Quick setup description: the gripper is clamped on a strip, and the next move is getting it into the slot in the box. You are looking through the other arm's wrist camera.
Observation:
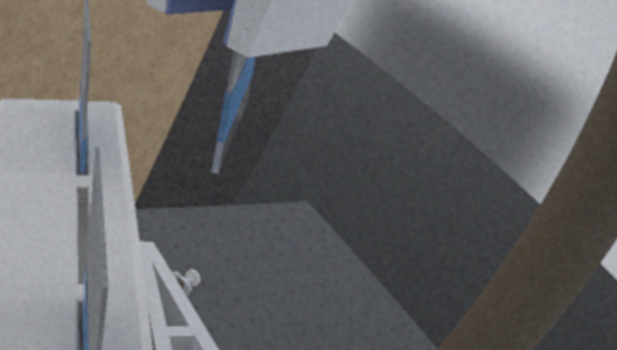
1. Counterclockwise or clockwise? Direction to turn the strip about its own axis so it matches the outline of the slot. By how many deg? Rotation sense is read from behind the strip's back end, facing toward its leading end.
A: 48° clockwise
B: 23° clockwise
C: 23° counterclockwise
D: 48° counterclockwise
C

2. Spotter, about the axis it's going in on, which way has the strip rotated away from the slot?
Clockwise

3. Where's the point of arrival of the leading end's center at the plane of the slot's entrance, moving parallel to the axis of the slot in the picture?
[211, 232]

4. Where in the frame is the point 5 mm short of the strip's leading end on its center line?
[238, 97]

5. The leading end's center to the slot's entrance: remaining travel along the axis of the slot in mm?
15.9 mm

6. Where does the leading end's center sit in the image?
[231, 132]

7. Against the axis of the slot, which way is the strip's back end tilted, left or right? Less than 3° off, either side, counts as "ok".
ok

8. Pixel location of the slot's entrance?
[84, 229]
